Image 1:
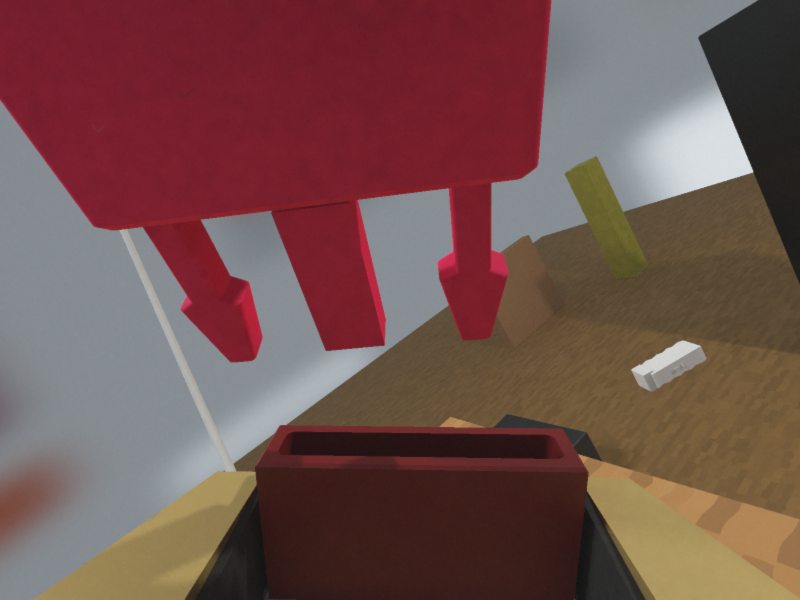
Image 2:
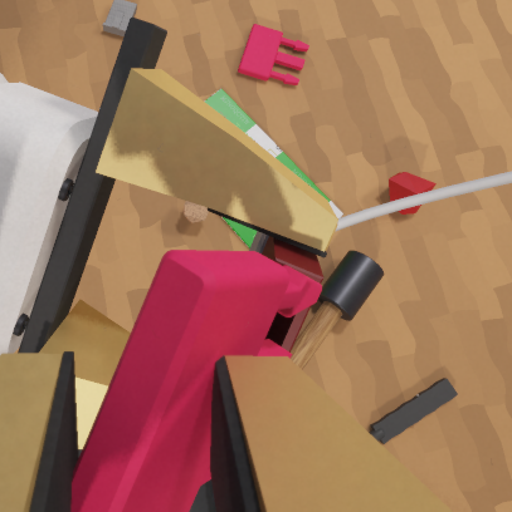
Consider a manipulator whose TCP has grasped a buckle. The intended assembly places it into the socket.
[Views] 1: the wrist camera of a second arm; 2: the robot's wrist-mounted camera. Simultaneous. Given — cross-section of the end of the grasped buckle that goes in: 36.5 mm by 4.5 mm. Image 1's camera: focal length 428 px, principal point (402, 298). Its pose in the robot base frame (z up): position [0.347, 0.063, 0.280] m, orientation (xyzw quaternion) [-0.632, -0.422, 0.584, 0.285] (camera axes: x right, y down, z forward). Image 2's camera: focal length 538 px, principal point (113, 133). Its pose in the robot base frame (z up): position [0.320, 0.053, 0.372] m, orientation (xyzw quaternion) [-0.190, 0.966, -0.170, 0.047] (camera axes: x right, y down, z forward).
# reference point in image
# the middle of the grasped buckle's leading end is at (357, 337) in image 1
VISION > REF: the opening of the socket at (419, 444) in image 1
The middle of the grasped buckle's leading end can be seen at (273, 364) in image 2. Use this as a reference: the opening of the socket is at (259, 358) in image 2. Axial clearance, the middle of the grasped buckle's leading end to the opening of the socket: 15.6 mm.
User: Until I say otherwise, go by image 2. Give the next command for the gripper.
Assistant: Swing the buckle's back end 23° to the right and 18° away from the viewer, pivoting on its leading end. Shift the buckle 0.0024 m to the left and 0.0074 m away from the viewer. Then slide it straight in.

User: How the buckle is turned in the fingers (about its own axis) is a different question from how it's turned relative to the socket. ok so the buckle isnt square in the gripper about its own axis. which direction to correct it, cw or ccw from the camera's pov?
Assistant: ccw

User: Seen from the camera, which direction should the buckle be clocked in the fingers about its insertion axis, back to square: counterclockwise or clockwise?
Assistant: counterclockwise

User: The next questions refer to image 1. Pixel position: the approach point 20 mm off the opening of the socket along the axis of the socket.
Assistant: (419, 302)

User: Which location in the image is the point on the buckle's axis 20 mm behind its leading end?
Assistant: (313, 196)

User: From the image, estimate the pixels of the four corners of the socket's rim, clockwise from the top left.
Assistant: (288, 431), (553, 434), (566, 459), (275, 454)

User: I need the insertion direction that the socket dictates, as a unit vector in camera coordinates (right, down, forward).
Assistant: [0.01, 0.97, 0.25]

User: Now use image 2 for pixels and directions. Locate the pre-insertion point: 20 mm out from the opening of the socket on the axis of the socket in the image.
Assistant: (260, 419)

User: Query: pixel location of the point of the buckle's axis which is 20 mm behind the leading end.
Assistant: (218, 386)

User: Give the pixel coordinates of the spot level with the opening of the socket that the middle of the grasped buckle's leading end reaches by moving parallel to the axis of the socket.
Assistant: (271, 324)

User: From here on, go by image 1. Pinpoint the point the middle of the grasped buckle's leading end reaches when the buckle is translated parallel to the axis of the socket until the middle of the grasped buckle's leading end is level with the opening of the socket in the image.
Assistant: (361, 446)

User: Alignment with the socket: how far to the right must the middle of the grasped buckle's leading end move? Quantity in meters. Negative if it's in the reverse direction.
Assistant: +0.0078
